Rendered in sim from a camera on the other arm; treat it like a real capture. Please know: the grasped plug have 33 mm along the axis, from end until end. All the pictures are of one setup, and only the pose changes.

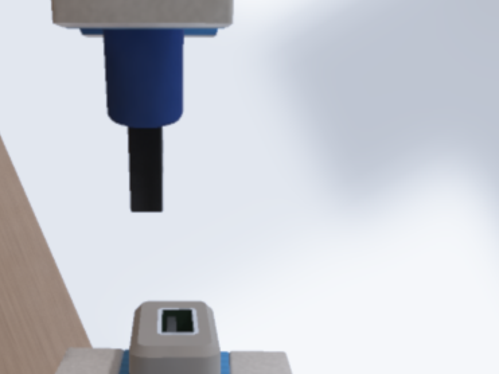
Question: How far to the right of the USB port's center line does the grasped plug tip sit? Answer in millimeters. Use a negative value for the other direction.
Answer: -4.2

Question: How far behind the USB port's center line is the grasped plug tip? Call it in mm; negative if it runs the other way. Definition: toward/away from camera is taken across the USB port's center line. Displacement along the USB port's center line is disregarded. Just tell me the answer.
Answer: +0.3

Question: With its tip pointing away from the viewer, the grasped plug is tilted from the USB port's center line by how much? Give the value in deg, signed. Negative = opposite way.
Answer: +16

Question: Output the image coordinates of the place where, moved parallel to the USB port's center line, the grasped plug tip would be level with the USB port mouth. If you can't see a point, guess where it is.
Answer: (149, 320)

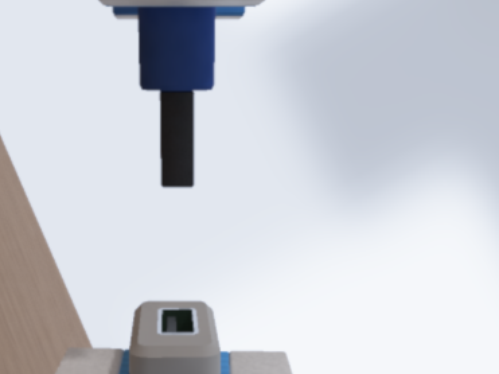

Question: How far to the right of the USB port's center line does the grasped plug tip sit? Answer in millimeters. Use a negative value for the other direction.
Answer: 0.0

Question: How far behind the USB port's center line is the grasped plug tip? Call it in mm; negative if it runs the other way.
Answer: 0.0

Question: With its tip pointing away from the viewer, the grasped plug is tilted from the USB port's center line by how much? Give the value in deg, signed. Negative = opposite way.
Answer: 0

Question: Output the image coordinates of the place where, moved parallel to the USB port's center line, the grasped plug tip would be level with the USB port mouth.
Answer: (177, 320)

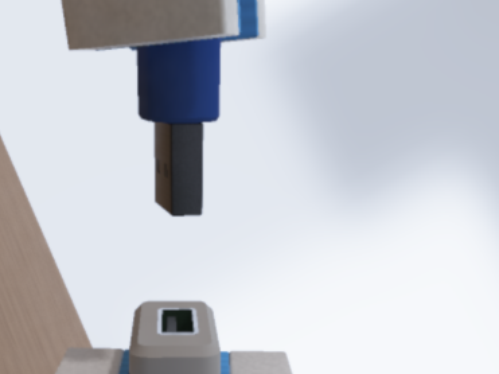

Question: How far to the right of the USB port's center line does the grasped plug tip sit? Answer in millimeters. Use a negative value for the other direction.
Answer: +0.1

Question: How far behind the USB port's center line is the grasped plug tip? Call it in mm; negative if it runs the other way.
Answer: 0.0

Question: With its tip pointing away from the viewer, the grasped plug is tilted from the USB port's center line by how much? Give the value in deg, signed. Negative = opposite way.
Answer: 0

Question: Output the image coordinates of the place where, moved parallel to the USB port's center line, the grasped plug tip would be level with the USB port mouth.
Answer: (178, 320)

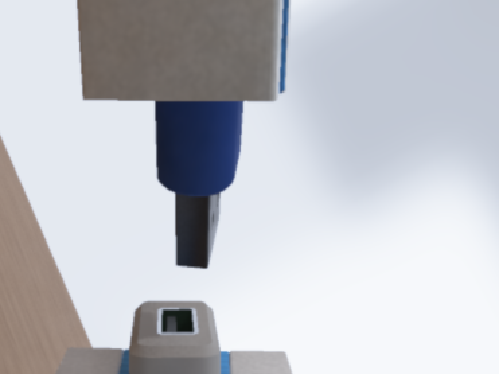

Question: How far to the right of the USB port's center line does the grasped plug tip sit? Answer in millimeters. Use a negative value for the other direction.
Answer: +3.0

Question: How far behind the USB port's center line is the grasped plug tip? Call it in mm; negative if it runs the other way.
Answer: -4.5

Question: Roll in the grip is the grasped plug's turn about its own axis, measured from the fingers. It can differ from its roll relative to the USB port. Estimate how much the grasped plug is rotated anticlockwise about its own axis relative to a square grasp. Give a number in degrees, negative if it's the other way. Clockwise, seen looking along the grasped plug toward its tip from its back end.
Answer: 0

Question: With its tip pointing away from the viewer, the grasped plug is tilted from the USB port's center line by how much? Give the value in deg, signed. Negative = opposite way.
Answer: +25

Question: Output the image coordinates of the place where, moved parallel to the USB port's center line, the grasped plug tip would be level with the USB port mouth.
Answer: (197, 329)

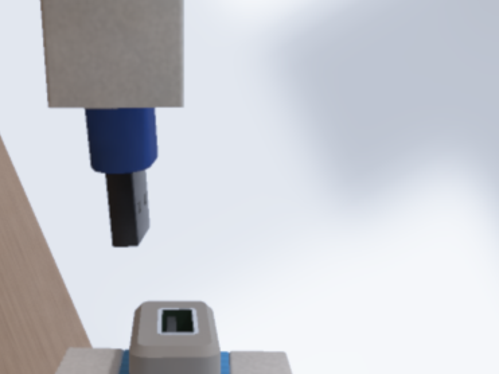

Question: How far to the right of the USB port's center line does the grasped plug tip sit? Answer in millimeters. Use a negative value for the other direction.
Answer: -7.1

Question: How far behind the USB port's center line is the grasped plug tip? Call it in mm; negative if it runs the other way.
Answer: +19.5

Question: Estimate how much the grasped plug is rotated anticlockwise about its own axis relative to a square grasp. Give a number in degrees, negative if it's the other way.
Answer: -8

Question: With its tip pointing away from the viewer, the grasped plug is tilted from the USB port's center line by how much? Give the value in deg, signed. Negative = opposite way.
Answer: +4

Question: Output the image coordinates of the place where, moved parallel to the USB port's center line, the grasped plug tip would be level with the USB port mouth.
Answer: (133, 288)

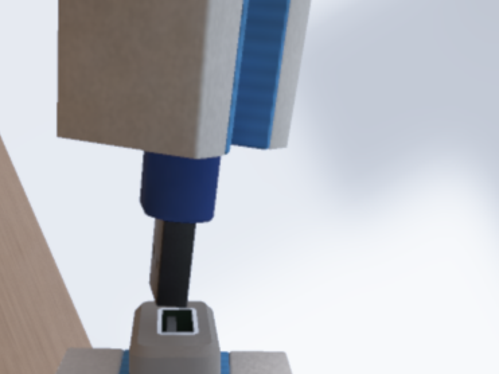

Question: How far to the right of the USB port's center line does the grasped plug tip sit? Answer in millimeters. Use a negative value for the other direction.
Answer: -1.5

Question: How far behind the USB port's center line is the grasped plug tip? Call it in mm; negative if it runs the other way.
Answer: -2.6

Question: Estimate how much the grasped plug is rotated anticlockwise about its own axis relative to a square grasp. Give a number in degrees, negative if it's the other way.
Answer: +31

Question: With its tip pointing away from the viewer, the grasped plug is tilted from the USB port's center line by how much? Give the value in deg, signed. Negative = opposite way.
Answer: 0

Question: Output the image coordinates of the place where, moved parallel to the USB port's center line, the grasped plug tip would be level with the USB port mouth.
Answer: (167, 326)
